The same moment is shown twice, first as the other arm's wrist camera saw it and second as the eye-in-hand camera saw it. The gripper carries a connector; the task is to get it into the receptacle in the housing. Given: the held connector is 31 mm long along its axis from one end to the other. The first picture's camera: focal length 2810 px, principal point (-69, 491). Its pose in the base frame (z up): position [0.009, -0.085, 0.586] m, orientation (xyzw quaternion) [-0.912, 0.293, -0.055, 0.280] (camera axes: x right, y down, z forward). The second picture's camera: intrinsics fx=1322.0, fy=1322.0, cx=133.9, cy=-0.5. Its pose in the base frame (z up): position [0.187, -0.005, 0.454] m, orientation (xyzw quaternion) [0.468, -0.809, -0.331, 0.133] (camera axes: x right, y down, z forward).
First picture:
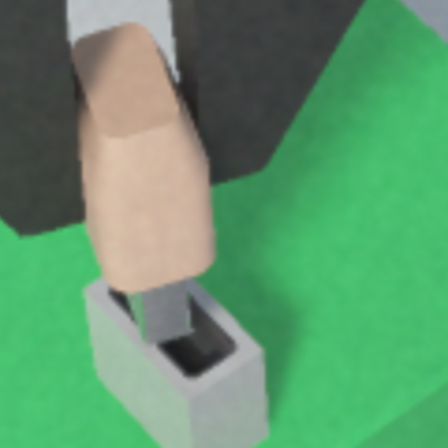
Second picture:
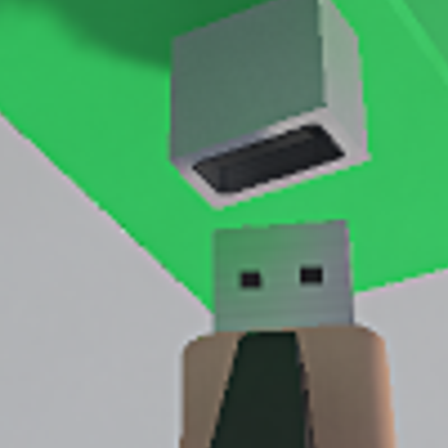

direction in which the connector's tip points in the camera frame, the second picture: [0.05, -0.72, 0.70]
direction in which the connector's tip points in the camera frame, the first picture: [0.14, 0.50, 0.86]
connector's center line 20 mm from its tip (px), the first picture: (133, 159)
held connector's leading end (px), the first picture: (149, 289)
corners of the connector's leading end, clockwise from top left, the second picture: (212, 228), (346, 217), (351, 245), (220, 255)
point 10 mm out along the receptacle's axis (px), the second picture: (270, 251)
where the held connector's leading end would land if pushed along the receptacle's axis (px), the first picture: (155, 332)
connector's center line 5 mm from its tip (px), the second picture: (283, 285)
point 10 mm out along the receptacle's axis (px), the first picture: (165, 259)
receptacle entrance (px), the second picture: (267, 160)
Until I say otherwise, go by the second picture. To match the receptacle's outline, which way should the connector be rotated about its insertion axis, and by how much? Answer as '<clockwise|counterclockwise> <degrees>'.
counterclockwise 20
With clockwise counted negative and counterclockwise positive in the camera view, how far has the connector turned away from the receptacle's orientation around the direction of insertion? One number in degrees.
-20°
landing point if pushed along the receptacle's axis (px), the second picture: (279, 172)
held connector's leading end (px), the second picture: (282, 237)
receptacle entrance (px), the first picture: (172, 319)
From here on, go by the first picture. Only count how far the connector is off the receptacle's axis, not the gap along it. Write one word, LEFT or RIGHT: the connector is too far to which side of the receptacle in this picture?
LEFT
